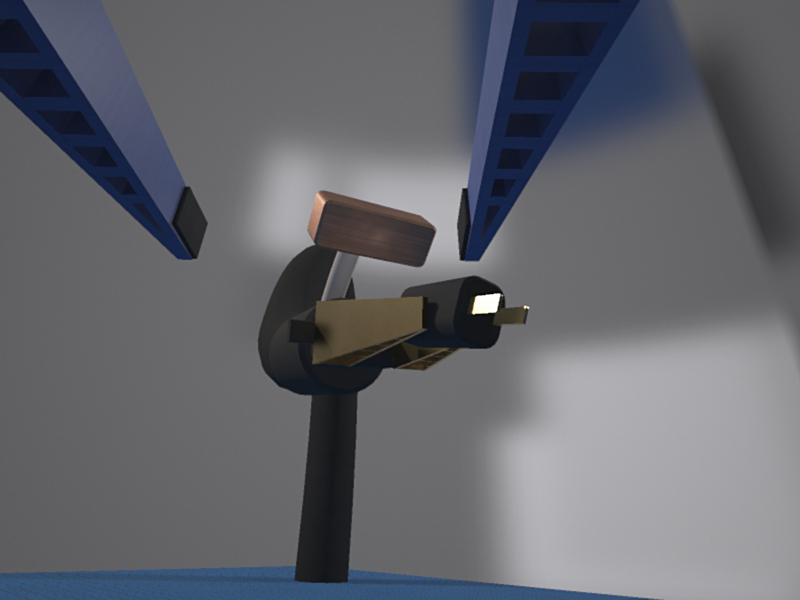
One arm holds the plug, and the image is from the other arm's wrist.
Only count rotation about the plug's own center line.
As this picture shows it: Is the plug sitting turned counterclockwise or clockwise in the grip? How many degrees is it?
Clockwise, 12.1°
